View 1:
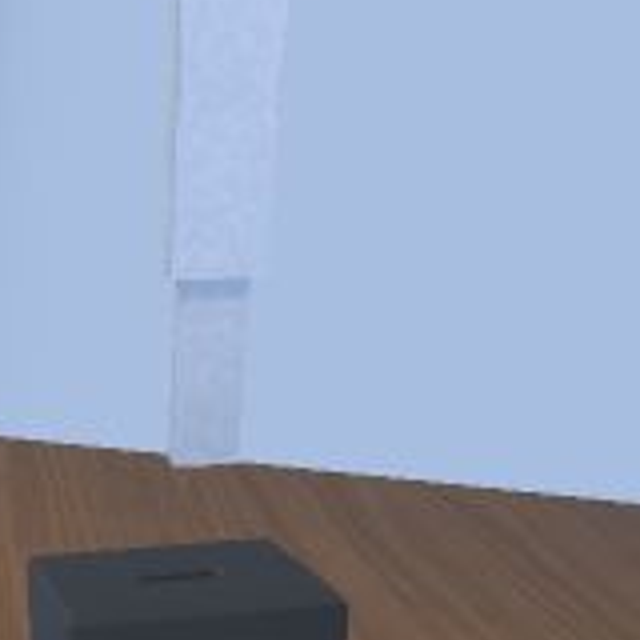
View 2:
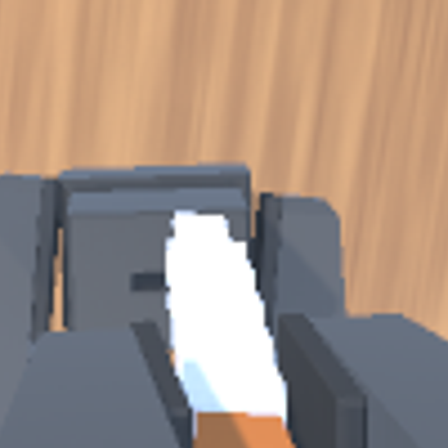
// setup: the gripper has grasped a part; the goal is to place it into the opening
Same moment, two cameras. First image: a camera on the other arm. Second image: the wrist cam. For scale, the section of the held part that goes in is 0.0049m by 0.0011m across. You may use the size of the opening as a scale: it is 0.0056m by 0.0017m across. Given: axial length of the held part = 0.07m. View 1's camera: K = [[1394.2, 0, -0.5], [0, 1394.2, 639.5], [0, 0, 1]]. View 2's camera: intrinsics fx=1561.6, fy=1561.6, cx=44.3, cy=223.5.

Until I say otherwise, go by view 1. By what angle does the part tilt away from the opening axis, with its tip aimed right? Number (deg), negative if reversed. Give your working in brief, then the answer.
Tip at (203, 462)
20 mm back along its center line: (218, 176)
If it were straight, that would be at (208, 174)
The difference has a component of 9.6 px right
At about 15.06 px/mm, that's 9.6 / 15.06 = 0.6 mm
Its tail end leans asin(0.6 / 20) = 2° that way, so its tip points left
Final answer: -2
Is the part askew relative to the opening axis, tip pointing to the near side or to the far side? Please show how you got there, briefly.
If it were straight, the part would be seen about 76° from end-on
It's seen about 71° from end-on
Its tail end leans 76 - 71 = 5° to the near side, so its tip points to the far side
Final answer: Far side
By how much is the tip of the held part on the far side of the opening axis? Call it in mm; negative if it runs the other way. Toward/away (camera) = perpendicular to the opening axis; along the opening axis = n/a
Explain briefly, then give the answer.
View 1: tip at (203, 462), opening at (179, 574)
View 2: tip at (198, 219), opening at (159, 282)
Let g be the gap along the axis, d the offset away from view 1's camera, and s the offset to the right in view 1
s ≈ 1.6 mm
In view 1 it looks 8.2 mm out along the axis: 0.95 g + 0.31 d = 8.2
In view 2 it looks -5.8 mm out along the axis: 0.21 g - 0.91 d + 0.35 s = -5.8
Solving: g = 5.9 mm, d = 8.4 mm
Final answer: 8.4
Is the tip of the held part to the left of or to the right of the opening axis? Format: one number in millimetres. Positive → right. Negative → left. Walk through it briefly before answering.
Tip at (203, 462), opening at (179, 574)
Gap along the axis ≈ 5.9 mm
Pushed straight in, it lands at (201, 540)
Its miss has a component of 22.1 px right
Scale that way ≈ 14.07 px/mm
Offset = 22.1 / 14.07 = 1.6 mm
Final answer: 1.6
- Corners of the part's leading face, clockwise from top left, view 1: (168, 461), (234, 458), (238, 463), (171, 466)
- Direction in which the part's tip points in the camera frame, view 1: [0.02, 0.89, 0.45]
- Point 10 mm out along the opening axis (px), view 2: (161, 303)
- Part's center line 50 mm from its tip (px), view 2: (234, 420)
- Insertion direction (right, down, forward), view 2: [0.05, -0.17, 0.98]
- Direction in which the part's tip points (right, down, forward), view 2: [0.05, -0.28, 0.96]
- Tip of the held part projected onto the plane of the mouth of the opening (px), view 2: (196, 209)
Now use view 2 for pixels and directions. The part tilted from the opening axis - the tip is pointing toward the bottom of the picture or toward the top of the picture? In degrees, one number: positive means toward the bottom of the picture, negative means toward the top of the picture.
-6
